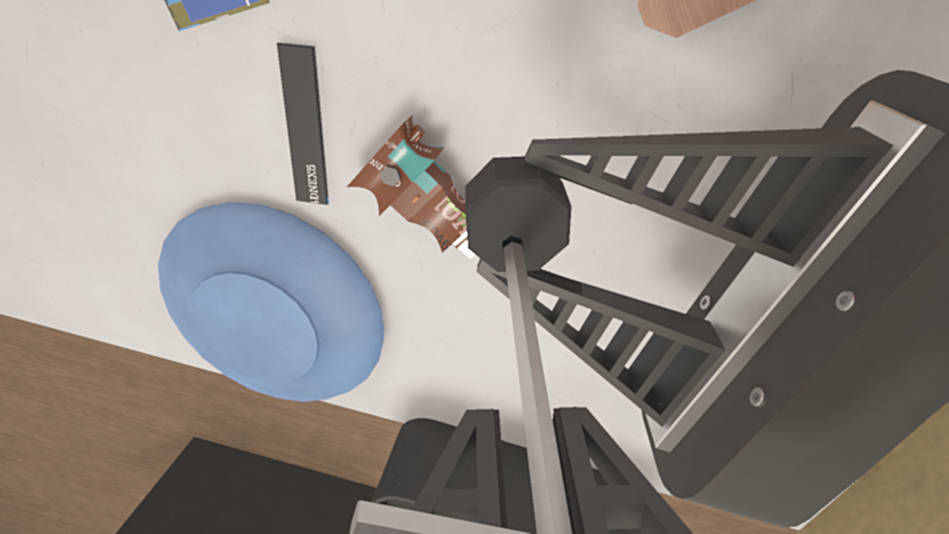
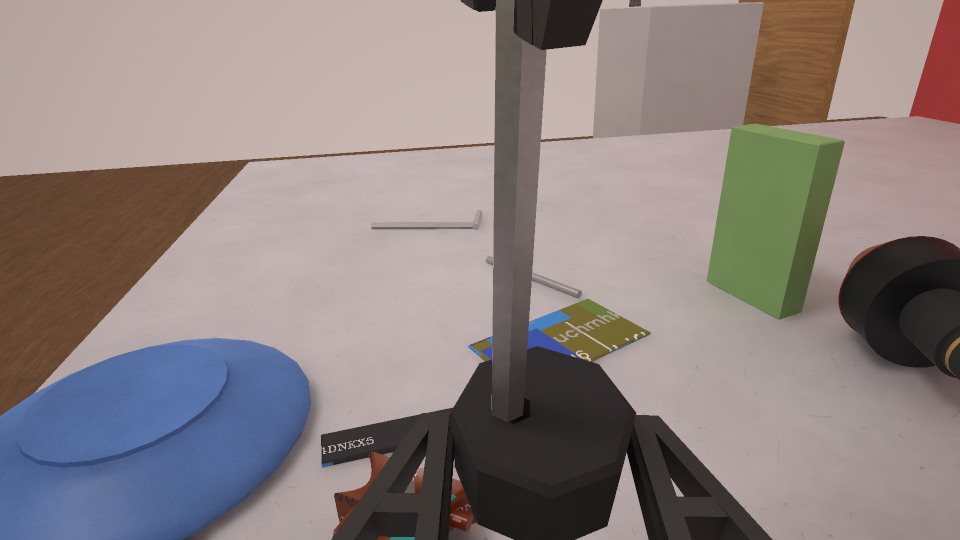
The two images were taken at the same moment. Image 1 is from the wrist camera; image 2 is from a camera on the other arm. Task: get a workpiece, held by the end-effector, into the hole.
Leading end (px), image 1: (513, 250)
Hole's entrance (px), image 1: (512, 245)
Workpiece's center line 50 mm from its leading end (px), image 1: (534, 396)
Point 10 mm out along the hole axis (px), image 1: (515, 266)
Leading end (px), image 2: (507, 409)
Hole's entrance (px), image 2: (513, 408)
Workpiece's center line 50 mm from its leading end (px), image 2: (519, 76)
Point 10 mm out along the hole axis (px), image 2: (515, 362)
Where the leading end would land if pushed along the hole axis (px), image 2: (506, 411)
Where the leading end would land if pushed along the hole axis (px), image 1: (513, 249)
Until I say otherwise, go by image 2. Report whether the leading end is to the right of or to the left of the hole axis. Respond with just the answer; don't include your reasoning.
Left
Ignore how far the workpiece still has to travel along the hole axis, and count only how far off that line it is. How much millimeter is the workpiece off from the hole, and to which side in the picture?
1.0 mm to the left
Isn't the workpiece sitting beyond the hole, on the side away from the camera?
No
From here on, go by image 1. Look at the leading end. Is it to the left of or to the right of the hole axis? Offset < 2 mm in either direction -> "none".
none
